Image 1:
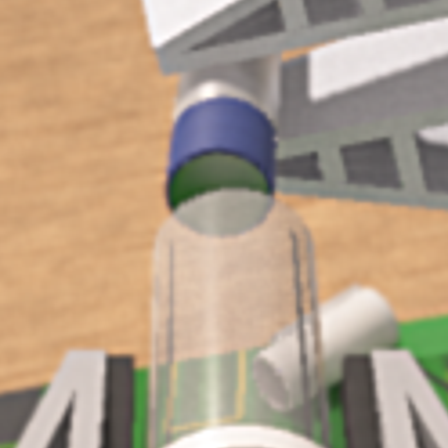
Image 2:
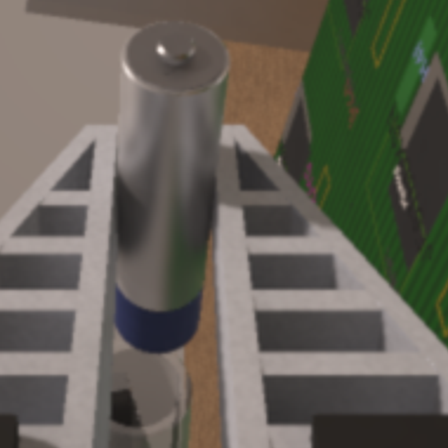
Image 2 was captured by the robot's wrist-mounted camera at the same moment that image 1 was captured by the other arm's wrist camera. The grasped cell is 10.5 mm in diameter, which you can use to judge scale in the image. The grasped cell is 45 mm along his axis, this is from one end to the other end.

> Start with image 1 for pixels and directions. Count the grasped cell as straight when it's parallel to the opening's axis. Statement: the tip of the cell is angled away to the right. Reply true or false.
false
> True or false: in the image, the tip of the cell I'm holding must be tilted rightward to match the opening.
True
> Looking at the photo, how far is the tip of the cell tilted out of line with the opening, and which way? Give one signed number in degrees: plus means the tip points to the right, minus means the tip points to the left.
-4°
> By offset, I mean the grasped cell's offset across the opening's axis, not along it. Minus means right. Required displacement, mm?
-1.2 mm
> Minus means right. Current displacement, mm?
1.2 mm
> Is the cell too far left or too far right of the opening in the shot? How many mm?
Left, 1.2 mm
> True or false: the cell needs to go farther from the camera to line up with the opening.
False
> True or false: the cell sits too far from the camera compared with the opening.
True
